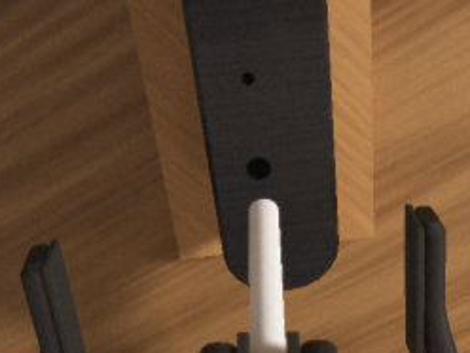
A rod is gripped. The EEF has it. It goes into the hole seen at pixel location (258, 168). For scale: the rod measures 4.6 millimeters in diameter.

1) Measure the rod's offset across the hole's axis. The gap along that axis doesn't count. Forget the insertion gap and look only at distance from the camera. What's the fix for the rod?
Move it away from the camera.

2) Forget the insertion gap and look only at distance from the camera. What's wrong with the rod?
Too close to the camera.

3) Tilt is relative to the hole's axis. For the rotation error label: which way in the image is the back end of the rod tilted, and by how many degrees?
Left, 3°

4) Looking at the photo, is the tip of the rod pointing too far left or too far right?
It's pointing too far right.

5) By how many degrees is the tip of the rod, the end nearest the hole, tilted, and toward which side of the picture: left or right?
3° to the right
